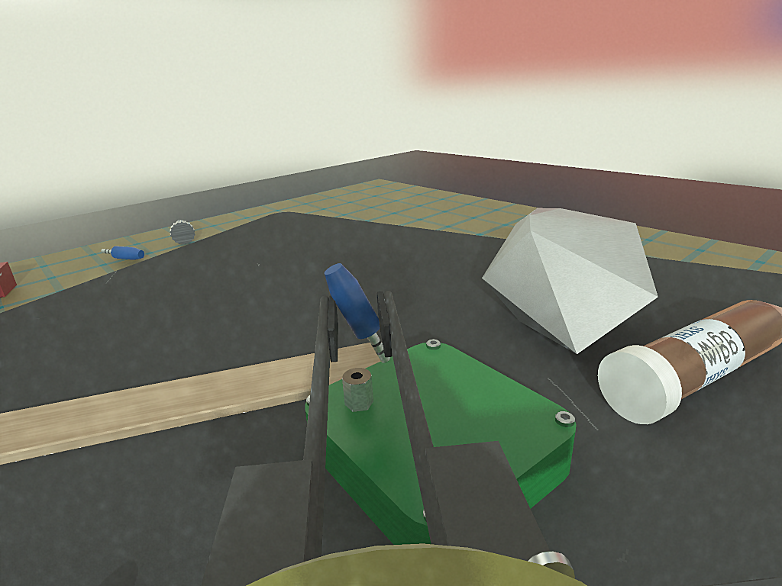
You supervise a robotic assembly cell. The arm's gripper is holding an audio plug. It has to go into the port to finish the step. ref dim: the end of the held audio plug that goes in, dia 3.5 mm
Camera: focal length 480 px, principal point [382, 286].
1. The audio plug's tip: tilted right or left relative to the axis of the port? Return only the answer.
Right

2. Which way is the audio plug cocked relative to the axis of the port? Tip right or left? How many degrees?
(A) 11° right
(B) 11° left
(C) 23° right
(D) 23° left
C

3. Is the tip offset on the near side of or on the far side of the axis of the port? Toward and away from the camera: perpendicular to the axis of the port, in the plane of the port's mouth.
Far side

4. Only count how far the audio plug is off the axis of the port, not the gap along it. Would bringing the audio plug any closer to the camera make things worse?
No

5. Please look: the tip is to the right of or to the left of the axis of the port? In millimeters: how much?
Right, 10.5 mm

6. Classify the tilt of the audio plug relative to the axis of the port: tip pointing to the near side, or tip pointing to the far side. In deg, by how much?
Far side, 1°

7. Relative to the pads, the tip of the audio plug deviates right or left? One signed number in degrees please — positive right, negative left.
23

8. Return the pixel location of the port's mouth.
[356, 375]

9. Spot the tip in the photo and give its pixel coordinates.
[386, 360]

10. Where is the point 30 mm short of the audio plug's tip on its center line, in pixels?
[346, 291]

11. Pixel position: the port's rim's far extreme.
[356, 372]

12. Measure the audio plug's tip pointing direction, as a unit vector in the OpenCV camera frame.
[0.44, 0.80, 0.40]

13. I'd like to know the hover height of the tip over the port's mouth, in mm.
2.0 mm

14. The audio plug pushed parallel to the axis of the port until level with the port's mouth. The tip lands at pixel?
[386, 365]

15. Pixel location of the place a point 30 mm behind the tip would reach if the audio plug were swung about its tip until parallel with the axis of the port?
[382, 281]

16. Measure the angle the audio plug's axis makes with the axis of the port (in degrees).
23°
